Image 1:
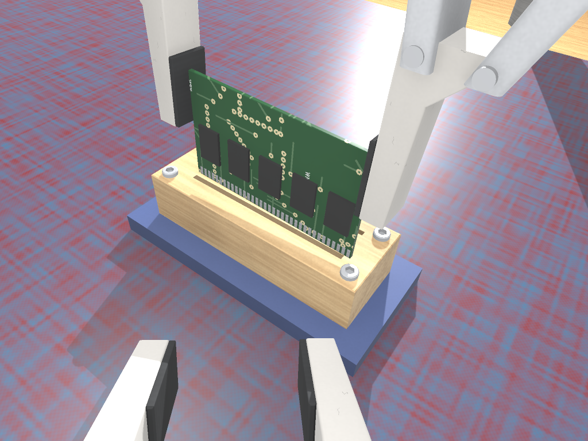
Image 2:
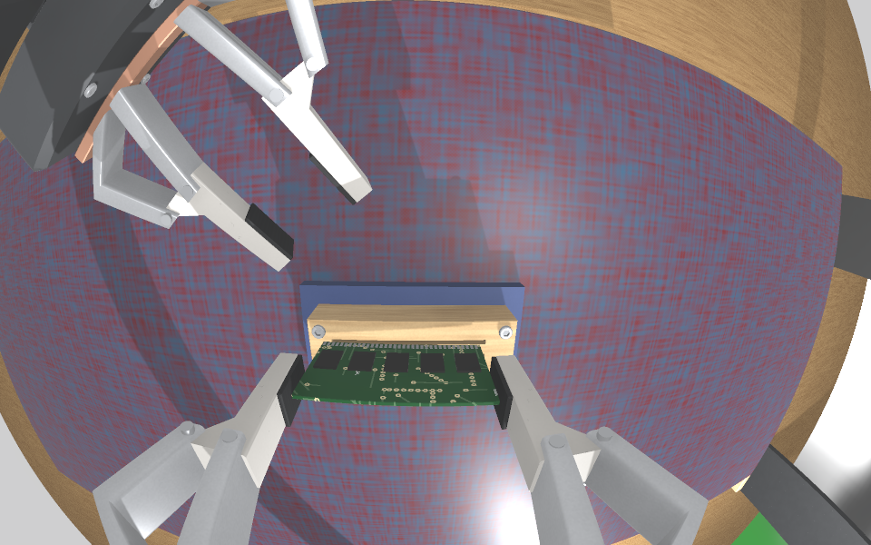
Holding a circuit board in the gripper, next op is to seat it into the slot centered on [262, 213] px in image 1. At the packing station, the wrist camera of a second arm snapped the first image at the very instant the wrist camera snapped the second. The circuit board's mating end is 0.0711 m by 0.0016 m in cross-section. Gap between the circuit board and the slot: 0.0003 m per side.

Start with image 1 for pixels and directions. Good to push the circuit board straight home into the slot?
Not yet. Move the circuit board 2.7 mm to the left and 2.3 mm away from the viewer. Then slide it straight in.
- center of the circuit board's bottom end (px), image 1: [269, 211]
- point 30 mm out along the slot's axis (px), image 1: [262, 147]
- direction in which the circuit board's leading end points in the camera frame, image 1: [-0.07, 0.70, 0.71]
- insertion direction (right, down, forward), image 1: [-0.05, 0.72, 0.69]
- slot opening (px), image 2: [408, 342]
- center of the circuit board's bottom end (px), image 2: [400, 345]
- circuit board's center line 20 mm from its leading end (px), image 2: [397, 368]
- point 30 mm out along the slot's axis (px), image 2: [408, 378]
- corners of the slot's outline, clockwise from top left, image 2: [333, 339], [484, 339], [483, 344], [333, 343]
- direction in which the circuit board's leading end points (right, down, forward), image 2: [-0.04, -0.24, 0.97]
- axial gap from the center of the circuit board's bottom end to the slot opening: 3.3 mm
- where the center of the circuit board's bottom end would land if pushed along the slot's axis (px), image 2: [400, 342]
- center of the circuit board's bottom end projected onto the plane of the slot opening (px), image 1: [269, 217]
